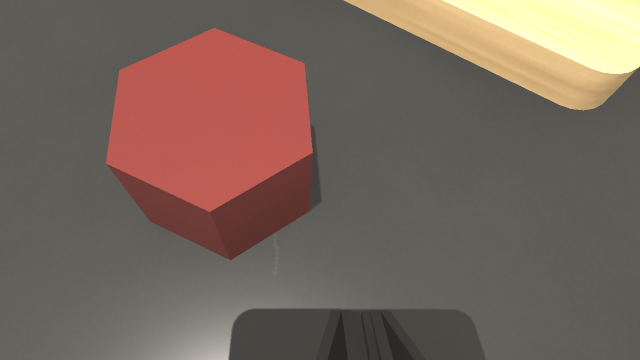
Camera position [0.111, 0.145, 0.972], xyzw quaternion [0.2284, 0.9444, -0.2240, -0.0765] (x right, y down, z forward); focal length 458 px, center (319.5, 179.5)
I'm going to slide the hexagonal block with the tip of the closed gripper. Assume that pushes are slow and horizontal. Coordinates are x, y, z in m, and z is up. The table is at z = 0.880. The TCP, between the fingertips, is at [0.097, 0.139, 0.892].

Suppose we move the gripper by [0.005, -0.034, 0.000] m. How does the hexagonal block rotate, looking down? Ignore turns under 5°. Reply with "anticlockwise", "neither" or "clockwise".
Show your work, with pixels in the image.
The push goes from [358, 339] to [251, 189].
In the image, it goes mostly up.
The center of mass is at [222, 146].
The push's line passes through the center of mass.
Pushing up, through the center of mass, slides it with almost no turn.
Answer: neither

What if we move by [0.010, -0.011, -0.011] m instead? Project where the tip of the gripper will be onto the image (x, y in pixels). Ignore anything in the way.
[280, 318]

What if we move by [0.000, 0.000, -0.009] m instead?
[352, 346]

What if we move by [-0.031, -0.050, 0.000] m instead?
[366, 69]
